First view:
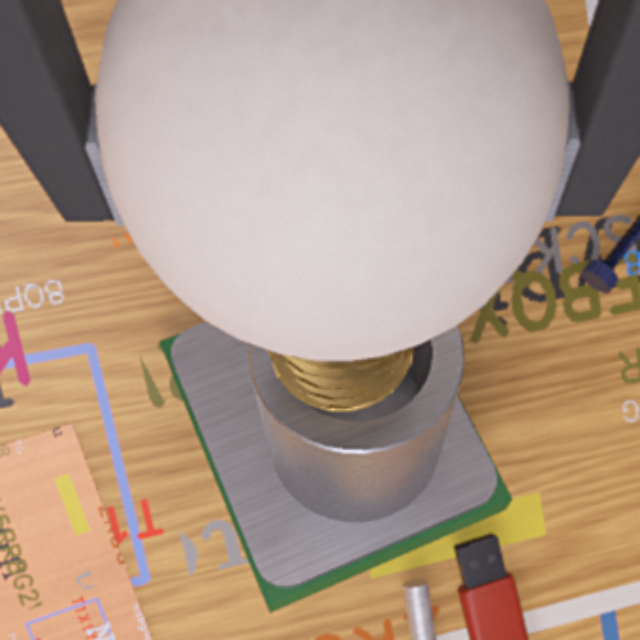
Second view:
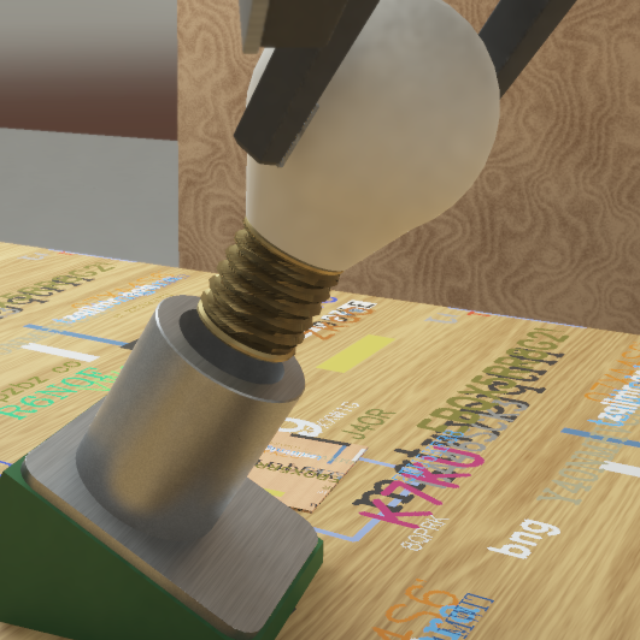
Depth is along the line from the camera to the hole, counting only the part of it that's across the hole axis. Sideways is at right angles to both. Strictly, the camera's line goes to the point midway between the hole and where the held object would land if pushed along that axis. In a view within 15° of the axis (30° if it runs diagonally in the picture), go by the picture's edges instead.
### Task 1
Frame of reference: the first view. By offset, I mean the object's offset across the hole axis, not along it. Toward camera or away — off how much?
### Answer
1.0 mm toward the camera.
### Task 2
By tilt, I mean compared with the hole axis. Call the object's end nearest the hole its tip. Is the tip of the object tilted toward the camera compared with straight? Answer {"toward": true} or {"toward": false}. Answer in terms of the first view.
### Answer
{"toward": false}
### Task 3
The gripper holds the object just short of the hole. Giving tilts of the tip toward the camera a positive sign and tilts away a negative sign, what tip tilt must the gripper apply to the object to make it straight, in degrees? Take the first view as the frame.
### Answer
+2°
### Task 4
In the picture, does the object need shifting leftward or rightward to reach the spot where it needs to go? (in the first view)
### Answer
It needs shifting rightward.
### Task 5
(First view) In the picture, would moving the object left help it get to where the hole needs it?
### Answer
No
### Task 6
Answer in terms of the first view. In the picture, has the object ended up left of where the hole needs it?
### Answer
Yes
